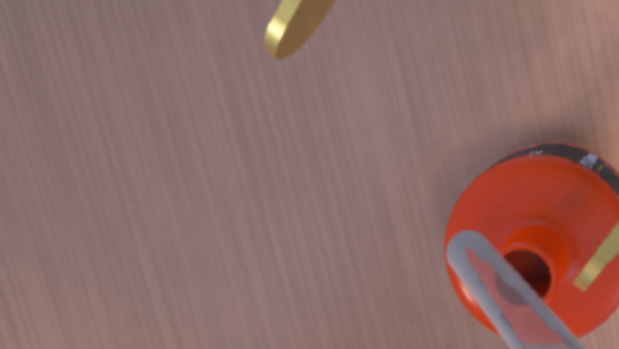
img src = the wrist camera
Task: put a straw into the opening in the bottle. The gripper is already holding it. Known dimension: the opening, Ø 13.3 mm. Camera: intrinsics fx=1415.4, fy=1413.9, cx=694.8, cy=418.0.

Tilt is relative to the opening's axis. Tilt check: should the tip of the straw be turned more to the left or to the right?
right
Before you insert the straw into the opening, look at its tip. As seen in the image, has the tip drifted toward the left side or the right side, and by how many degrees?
The left side, 17.9 degrees
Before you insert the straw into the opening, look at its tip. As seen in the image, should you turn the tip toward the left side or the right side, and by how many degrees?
The right side, 17.9 degrees
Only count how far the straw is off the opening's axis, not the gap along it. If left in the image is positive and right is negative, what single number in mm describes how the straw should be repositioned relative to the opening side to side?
-2.7 mm
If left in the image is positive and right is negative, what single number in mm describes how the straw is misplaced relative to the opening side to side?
+2.7 mm
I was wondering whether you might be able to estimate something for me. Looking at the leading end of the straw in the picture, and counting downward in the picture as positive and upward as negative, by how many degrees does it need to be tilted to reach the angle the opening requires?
+2.9°
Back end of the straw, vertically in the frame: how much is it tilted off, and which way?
2.9°, down
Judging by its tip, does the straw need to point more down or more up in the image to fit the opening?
down
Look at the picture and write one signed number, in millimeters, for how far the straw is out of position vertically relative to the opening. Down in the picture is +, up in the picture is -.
-15.4 mm
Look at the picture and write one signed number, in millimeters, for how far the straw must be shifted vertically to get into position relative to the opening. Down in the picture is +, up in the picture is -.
+15.4 mm
